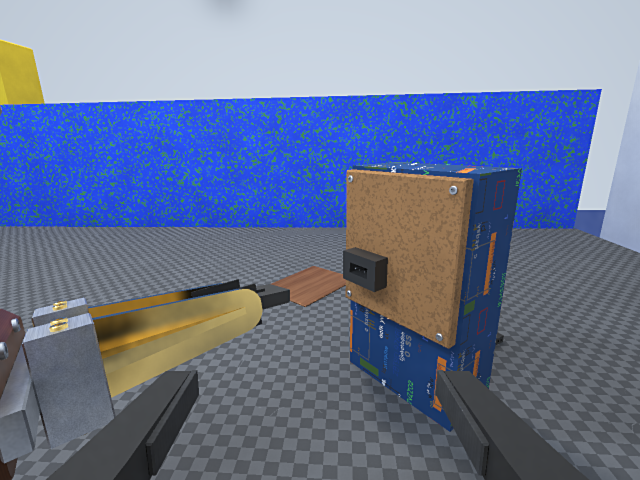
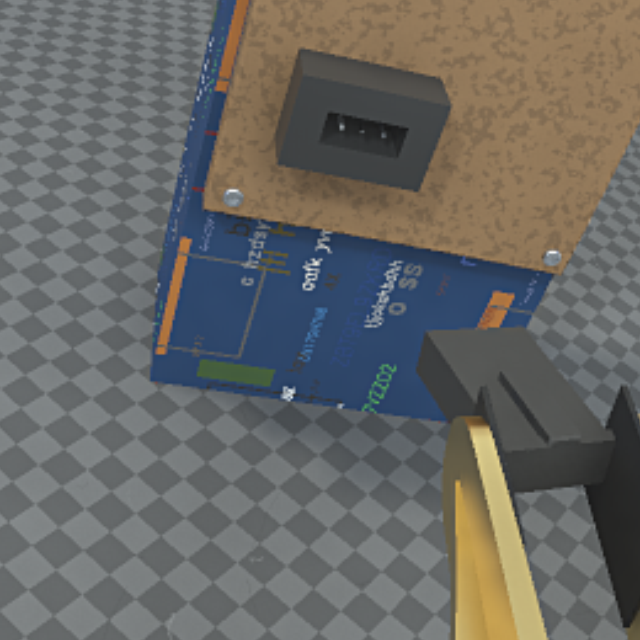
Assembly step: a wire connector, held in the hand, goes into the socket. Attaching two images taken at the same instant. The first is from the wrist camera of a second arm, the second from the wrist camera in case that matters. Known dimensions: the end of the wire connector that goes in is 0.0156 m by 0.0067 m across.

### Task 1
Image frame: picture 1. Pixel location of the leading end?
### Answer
(279, 292)
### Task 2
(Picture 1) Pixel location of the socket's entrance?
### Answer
(358, 270)
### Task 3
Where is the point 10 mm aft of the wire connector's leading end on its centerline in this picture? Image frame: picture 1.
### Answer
(265, 296)
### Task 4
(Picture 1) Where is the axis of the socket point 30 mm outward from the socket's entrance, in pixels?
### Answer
(322, 282)
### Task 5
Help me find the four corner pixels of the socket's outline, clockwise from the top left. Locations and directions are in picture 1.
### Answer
(349, 262), (367, 268), (367, 279), (349, 272)
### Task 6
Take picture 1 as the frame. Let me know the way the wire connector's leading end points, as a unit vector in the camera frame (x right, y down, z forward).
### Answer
[0.64, -0.05, 0.76]
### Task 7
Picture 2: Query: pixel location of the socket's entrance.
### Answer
(363, 135)
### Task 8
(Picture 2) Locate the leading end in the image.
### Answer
(469, 347)
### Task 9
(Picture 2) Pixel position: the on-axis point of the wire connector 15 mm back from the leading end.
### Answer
(515, 411)
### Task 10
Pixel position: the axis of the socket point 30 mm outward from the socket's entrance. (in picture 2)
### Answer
(382, 227)
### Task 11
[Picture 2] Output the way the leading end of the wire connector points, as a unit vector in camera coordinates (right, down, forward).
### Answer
[-0.26, -0.58, 0.77]
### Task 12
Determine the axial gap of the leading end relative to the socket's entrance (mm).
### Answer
64.2
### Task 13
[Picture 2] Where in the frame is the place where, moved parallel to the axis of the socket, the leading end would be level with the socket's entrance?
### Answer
(406, 117)
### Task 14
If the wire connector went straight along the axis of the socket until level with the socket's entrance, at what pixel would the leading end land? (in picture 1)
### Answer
(365, 265)
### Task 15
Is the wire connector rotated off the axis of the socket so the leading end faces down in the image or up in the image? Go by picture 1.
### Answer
Down
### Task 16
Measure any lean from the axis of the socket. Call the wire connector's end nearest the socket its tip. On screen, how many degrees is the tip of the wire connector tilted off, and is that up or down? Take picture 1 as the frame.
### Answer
4°, down
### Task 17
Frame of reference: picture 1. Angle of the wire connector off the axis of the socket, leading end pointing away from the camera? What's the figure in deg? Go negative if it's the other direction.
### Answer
15
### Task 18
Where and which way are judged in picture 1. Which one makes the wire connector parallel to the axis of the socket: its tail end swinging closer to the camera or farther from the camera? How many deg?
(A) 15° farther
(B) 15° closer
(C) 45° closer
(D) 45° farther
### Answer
A
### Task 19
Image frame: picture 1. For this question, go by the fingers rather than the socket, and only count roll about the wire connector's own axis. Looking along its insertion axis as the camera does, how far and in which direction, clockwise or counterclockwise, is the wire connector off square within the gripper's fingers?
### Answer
It's 6° clockwise off square in the fingers.
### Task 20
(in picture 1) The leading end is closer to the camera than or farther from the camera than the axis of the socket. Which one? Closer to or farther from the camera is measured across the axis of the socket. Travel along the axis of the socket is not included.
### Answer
Closer
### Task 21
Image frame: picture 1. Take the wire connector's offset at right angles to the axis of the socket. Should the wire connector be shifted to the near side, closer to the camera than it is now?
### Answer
No
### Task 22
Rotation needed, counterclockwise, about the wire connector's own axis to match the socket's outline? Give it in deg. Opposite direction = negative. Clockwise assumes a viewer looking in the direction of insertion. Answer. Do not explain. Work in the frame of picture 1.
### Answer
-5
